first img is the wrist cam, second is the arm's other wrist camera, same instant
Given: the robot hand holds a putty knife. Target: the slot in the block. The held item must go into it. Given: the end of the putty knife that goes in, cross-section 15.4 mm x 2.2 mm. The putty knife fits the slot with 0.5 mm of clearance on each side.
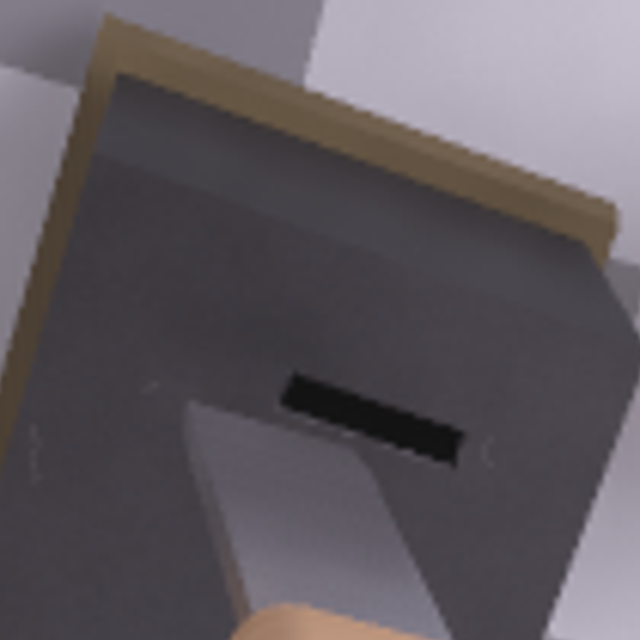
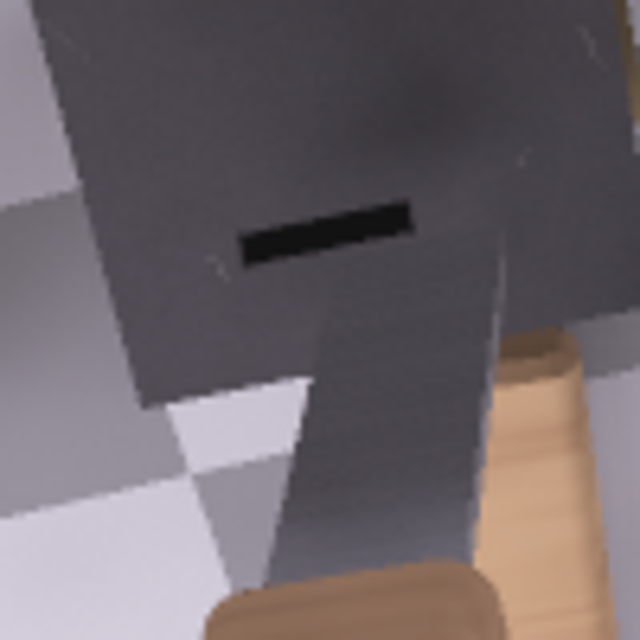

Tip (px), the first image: [267, 430]
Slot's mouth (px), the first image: [373, 421]
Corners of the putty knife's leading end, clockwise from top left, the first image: [186, 399], [350, 447], [346, 459], [182, 412]
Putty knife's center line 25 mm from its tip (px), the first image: [300, 515]
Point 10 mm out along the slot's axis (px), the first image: [377, 448]
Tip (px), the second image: [425, 243]
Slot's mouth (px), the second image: [325, 235]
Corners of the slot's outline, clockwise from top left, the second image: [237, 238], [407, 202], [413, 232], [245, 267]
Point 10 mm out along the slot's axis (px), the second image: [325, 277]
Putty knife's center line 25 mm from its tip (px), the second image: [403, 366]
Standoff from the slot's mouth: 10 mm
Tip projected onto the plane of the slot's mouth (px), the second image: [421, 200]
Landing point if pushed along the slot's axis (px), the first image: [266, 402]
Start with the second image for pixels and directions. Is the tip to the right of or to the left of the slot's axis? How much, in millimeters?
9 mm right
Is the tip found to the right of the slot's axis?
Yes
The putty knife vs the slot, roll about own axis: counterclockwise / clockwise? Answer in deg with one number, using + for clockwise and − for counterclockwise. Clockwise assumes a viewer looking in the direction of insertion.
-1.4
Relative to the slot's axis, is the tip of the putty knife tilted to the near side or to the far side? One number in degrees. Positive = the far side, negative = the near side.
-1.2
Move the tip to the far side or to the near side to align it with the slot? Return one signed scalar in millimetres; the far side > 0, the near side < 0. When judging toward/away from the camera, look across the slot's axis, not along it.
3
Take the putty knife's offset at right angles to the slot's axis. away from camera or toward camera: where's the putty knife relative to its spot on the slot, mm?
toward camera, 3 mm
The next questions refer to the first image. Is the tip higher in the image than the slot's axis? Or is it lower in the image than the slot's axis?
Higher
